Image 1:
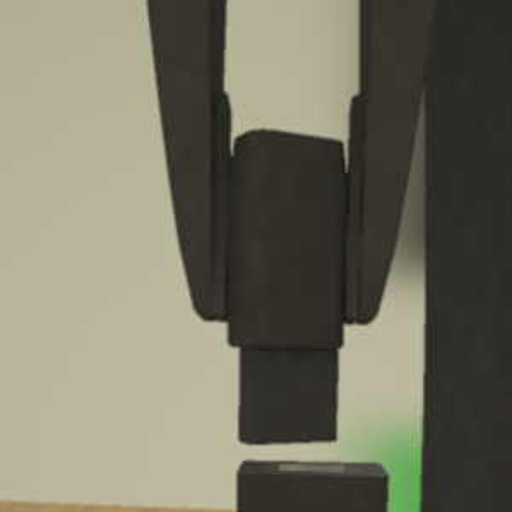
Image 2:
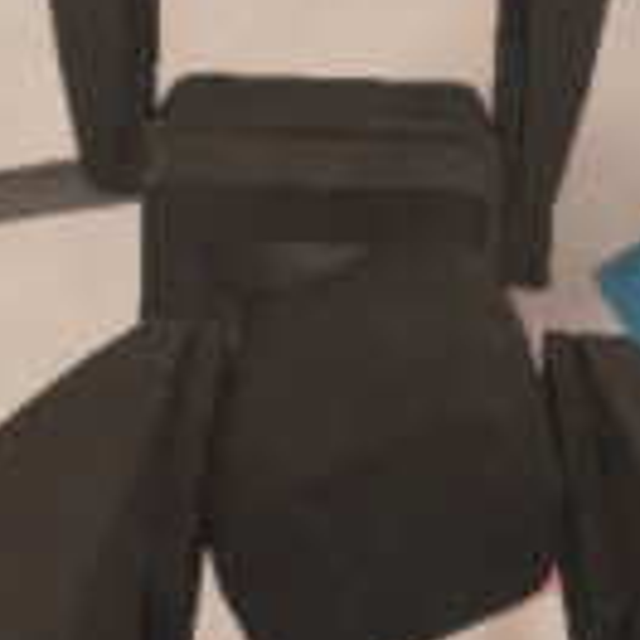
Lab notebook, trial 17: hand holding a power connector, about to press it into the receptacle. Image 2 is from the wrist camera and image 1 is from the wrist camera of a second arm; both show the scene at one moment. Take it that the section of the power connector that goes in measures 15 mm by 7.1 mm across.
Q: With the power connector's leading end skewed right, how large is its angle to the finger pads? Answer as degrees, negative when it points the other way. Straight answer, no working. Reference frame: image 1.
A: 0

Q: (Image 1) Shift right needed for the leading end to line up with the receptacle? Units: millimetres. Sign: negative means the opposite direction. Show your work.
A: Leading end at (284, 441), receptacle at (312, 467)
Gap along the axis ≈ 4.2 mm
Pushed straight in, it lands at (283, 468)
Its miss has a component of 28.6 px left
Scale that way ≈ 6.34 px/mm
Offset = 28.6 / 6.34 = 4.5 mm
Answer: 4.5

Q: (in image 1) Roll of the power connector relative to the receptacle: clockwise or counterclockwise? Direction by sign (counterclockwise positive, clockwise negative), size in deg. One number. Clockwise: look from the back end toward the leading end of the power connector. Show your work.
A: Across its leading end, its midline runs from (240, 443) to (325, 439)
Matched to the receptacle, that would run from (236, 440) to (332, 442)
So it's rolled about 28° counterclockwise
Answer: 28

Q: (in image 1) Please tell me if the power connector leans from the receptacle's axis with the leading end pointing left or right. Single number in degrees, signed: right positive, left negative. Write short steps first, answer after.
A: Leading end at (284, 441)
30 mm back along its center line: (287, 242)
If it were straight, that would be at (287, 242)
The difference has a component of 0.0 px left
At about 6.67 px/mm, that's 0.0 / 6.67 = 0.0 mm
Its back end leans asin(0.0 / 30) = 0° that way
Answer: 0
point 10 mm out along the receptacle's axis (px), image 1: (313, 404)
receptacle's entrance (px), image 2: (313, 296)
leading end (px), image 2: (381, 301)
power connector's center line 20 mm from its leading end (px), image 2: (383, 395)
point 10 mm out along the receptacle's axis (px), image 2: (309, 338)
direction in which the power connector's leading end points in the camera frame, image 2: [0.00, -0.15, 0.99]
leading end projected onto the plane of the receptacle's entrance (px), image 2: (381, 285)

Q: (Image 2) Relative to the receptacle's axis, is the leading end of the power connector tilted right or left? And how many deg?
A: 0°
